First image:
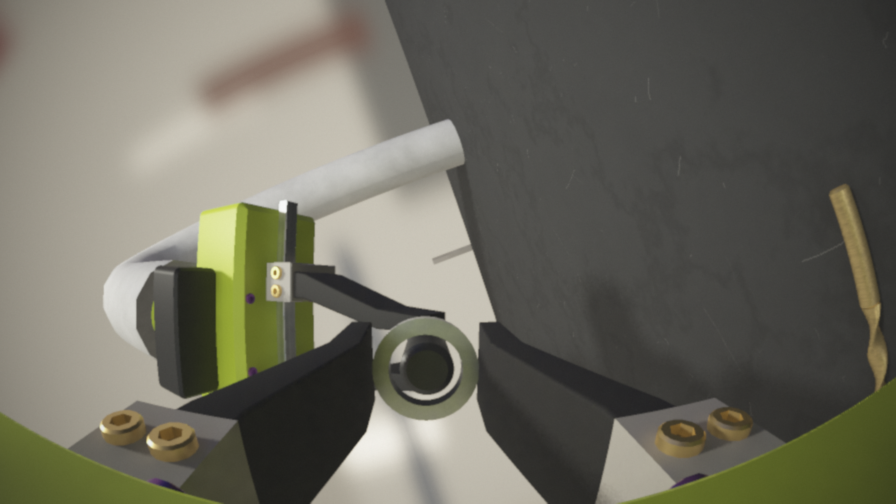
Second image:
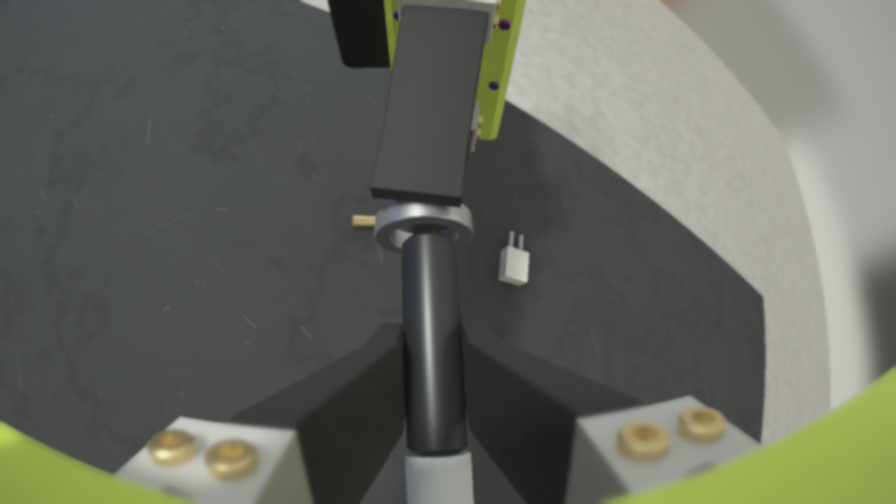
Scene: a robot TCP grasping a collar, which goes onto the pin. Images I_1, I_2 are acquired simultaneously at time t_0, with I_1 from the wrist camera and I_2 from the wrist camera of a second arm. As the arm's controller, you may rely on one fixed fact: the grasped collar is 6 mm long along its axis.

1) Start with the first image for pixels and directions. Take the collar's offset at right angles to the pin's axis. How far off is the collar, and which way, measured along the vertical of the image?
1 mm toward the top
